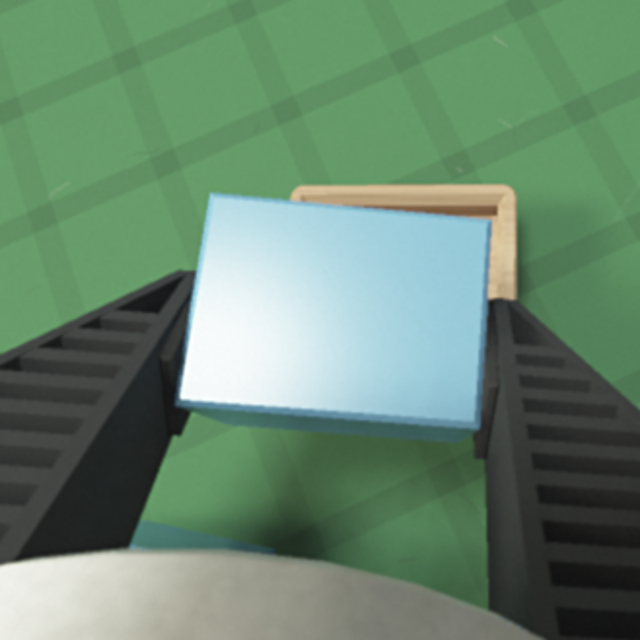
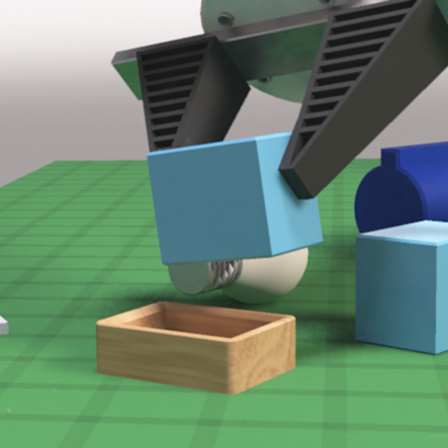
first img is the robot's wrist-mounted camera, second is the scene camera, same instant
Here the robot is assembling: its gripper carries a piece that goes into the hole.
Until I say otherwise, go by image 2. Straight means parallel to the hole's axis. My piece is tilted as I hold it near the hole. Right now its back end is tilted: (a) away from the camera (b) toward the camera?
a
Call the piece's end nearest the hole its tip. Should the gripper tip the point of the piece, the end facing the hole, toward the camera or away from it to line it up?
Away from it
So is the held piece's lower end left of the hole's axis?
no
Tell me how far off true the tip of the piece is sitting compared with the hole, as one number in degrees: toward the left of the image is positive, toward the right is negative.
-7°
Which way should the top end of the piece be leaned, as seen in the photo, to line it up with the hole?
Right
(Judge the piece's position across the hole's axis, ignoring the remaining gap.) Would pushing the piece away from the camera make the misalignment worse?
Yes
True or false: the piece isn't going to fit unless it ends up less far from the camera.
True
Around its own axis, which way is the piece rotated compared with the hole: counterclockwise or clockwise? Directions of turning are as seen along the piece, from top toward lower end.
clockwise
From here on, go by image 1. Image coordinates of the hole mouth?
[398, 270]
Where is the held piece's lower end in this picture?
[353, 350]
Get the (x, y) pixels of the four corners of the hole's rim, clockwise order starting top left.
[308, 201], [497, 201], [495, 343], [296, 341]
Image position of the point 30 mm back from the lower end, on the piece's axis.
[341, 308]
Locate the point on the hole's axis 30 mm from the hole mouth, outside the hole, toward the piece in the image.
[369, 212]
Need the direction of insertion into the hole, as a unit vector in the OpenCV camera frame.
[0.07, 0.28, 0.96]
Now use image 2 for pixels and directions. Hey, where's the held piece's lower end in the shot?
[242, 255]
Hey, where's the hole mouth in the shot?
[195, 319]
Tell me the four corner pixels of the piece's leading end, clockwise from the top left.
[166, 265], [216, 252], [319, 244], [271, 257]
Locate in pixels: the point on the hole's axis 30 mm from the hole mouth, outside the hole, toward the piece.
[193, 206]
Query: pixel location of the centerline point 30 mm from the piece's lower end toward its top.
[227, 145]
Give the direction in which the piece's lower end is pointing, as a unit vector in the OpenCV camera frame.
[0.14, 0.99, 0.05]
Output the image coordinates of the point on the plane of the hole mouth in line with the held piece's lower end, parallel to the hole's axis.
[243, 309]
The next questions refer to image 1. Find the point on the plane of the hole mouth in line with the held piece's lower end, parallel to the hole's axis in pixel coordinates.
[370, 365]
